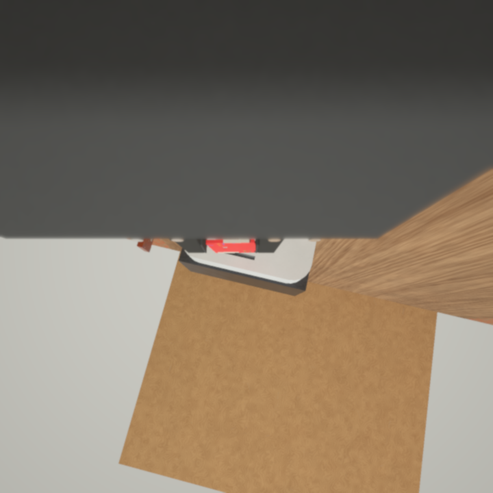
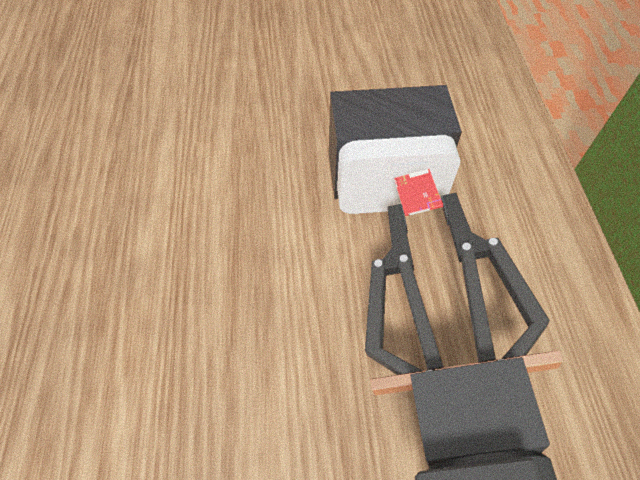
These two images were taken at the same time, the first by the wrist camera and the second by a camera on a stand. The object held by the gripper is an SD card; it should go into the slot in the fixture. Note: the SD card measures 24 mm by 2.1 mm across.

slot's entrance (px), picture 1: (235,253)
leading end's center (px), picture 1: (236,251)
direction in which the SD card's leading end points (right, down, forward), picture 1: [0.06, 0.16, 0.98]
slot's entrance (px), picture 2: (410,163)
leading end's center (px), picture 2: (411,174)
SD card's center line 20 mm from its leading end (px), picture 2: (419,196)
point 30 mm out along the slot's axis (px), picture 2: (419,199)
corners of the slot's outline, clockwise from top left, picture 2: (392,163), (428,161), (428,163), (392,166)
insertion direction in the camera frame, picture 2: [-0.09, -0.85, 0.52]
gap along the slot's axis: 9.0 mm
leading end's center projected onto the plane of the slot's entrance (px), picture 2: (409,163)
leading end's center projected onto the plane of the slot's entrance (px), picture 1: (236,254)
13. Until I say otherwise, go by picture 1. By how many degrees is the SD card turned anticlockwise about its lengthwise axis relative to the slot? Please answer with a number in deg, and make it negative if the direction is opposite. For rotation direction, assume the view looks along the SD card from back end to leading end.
13
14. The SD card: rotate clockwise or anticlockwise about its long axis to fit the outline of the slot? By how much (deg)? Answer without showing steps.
clockwise, 13°
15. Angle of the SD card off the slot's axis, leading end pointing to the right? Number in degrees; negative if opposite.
4
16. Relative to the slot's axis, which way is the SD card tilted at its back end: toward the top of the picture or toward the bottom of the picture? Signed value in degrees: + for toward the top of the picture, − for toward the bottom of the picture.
-4
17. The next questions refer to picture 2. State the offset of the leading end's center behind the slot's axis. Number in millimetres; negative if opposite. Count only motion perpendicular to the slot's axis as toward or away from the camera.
-0.3
